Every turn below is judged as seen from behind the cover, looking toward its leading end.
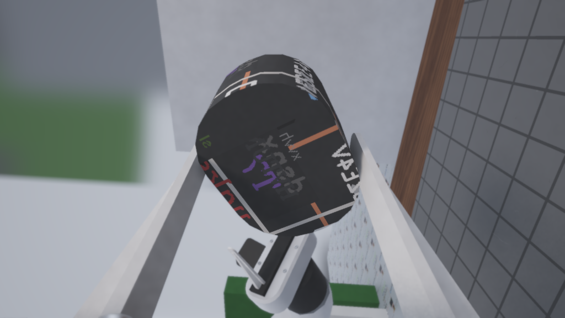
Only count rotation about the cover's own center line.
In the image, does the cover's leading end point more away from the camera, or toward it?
away
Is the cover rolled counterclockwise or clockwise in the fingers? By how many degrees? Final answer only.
29° counterclockwise
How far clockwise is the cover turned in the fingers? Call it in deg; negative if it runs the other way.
-29
